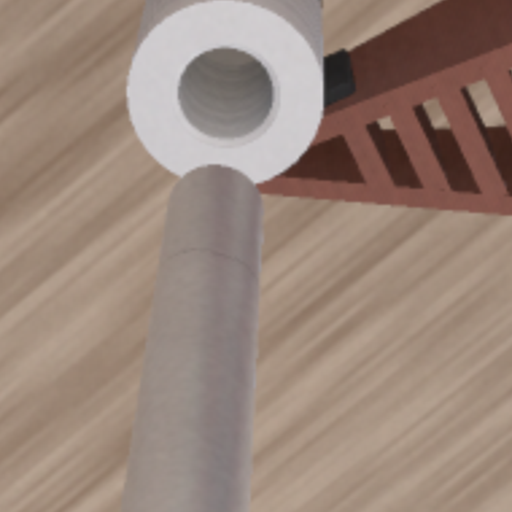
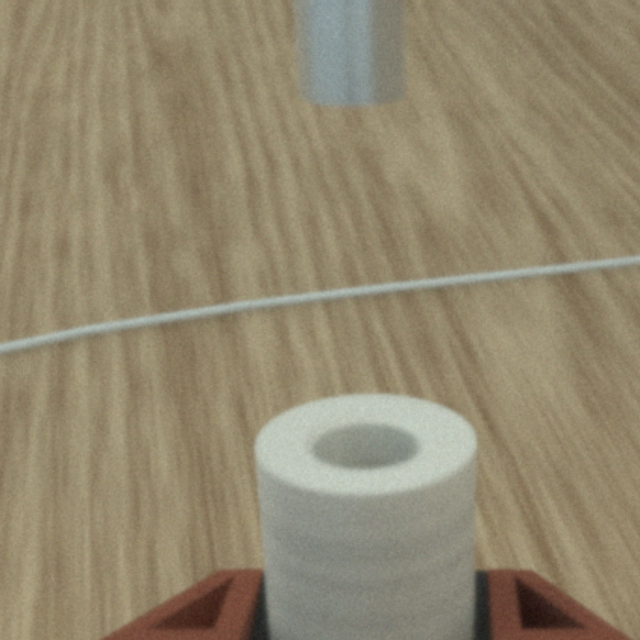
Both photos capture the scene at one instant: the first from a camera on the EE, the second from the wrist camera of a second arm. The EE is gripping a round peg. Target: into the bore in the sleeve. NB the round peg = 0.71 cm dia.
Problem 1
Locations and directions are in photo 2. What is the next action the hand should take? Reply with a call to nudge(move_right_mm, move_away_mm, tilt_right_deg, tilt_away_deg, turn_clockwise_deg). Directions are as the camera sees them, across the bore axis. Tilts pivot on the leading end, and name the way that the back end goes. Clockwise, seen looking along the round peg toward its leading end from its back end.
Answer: nudge(0.2, 0.0, 0, 0, 0)
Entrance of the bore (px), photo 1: [225, 95]
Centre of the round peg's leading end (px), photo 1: [215, 209]
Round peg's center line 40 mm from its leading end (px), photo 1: [189, 471]
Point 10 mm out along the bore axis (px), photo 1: [221, 136]
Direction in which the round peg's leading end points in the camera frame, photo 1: [0.00, -0.43, 0.90]
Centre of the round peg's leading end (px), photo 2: [352, 94]
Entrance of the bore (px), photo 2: [366, 440]
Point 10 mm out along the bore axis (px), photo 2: [361, 315]
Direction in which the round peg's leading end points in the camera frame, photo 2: [0.00, 0.89, 0.46]
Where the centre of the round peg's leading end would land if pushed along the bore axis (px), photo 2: [364, 440]
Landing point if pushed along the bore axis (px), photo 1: [226, 97]
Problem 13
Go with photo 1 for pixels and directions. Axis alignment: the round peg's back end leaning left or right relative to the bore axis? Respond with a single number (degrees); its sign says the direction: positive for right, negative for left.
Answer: 0
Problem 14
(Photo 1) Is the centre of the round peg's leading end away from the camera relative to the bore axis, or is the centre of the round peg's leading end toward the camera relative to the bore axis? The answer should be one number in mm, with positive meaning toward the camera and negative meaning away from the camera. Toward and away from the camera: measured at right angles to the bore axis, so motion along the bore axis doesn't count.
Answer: -0.1
